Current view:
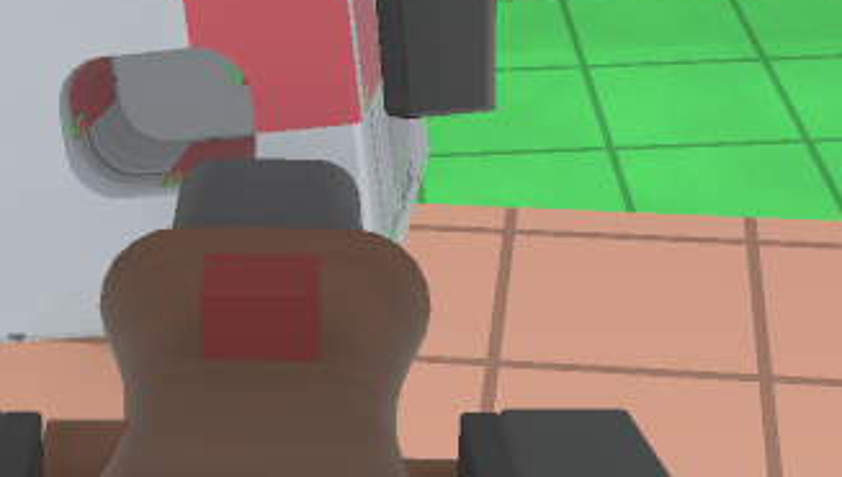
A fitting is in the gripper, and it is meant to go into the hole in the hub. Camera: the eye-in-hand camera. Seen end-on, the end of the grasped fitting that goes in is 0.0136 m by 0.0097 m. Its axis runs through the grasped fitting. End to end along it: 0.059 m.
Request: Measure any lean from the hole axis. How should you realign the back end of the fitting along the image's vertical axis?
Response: Tilt it up

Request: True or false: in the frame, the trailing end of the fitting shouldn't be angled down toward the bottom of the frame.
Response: True

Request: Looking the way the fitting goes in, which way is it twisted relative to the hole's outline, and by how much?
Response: Clockwise, 8°

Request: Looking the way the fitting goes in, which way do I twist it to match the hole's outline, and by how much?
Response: Counterclockwise, 8°

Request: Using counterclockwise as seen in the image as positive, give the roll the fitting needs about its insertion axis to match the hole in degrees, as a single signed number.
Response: 8

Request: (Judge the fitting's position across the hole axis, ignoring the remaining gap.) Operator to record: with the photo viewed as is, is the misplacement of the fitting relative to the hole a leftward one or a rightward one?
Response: Rightward

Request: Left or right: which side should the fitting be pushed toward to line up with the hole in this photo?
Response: left

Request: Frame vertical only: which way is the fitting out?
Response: Toward the bottom

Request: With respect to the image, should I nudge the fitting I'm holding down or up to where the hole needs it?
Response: up

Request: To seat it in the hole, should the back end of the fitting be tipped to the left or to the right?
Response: left

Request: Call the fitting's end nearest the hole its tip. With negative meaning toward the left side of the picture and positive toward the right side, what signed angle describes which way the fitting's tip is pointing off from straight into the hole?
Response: -8°

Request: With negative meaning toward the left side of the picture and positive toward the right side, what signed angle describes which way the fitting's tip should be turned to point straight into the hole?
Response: +8°
